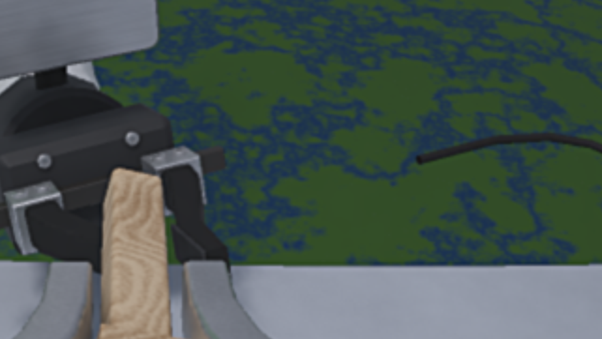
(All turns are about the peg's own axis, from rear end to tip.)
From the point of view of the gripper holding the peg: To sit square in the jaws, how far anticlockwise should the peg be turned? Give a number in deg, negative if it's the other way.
14

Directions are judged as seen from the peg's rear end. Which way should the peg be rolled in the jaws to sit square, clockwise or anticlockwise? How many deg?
anticlockwise, 14°

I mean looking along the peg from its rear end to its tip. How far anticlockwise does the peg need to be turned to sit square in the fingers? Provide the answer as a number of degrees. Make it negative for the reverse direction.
14

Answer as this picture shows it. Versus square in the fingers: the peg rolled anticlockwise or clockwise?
clockwise

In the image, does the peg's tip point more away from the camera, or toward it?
away
